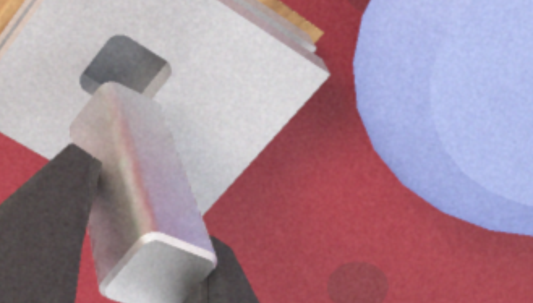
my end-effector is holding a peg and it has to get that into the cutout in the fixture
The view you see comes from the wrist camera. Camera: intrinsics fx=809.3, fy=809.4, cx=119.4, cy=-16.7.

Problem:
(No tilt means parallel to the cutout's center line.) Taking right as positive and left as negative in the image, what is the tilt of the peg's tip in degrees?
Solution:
-9°
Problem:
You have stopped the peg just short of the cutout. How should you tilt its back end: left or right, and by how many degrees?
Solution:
Left, 9°
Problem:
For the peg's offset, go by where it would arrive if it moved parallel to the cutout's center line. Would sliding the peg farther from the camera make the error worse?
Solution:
Yes
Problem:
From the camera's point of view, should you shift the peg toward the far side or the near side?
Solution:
The near side
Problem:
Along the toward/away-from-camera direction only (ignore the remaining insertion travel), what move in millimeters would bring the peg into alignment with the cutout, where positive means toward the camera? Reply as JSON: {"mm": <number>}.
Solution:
{"mm": 3.1}
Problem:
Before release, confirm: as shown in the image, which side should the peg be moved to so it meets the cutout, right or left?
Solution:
Right
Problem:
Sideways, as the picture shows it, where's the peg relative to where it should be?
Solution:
Too far left
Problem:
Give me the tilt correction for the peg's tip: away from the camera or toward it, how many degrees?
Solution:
Away from the camera, 7°
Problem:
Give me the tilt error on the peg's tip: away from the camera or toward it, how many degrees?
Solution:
Toward the camera, 7°
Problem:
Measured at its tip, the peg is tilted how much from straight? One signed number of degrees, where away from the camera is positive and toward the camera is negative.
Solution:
-7°
